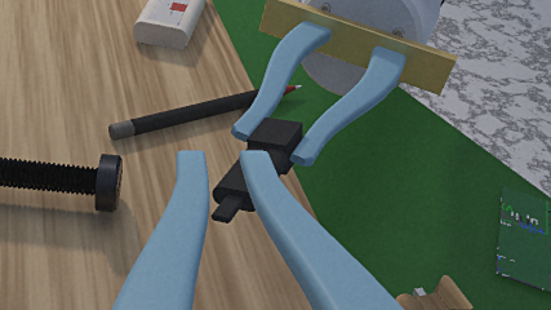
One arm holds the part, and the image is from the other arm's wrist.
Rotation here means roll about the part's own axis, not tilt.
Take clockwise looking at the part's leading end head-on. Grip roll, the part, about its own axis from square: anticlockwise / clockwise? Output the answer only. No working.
anticlockwise

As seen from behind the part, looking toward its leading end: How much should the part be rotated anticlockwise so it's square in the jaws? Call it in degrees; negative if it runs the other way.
16

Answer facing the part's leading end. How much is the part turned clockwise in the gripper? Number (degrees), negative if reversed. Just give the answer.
-16
